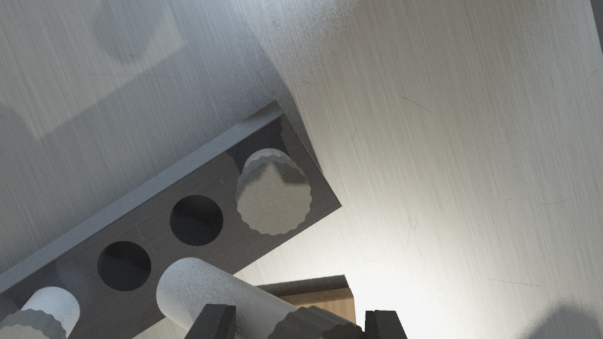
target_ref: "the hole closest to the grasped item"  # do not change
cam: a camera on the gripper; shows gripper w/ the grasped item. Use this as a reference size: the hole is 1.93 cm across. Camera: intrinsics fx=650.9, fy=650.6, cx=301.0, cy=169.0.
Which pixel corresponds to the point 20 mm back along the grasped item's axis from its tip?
[221, 309]
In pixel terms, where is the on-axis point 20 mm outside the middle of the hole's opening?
[192, 237]
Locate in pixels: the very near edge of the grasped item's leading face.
[188, 259]
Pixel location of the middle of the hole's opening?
[196, 220]
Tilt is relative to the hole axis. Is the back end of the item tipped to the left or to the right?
right
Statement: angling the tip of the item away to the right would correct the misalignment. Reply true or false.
true
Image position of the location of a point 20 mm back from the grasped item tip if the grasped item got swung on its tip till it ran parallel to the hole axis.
[177, 316]
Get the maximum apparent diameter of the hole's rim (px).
54 px
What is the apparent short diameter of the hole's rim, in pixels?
51 px
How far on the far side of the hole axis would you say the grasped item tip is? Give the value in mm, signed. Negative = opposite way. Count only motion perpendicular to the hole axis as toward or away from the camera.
6.3
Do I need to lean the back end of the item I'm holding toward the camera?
No.
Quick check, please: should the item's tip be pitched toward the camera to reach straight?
Yes
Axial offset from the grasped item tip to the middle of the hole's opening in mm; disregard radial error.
49.0 mm
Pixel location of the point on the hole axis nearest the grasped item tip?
[184, 266]
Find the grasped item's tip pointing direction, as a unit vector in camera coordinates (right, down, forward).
[-0.63, -0.15, 0.76]
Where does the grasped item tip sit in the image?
[184, 287]
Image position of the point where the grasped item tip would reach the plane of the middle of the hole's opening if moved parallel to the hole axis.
[196, 237]
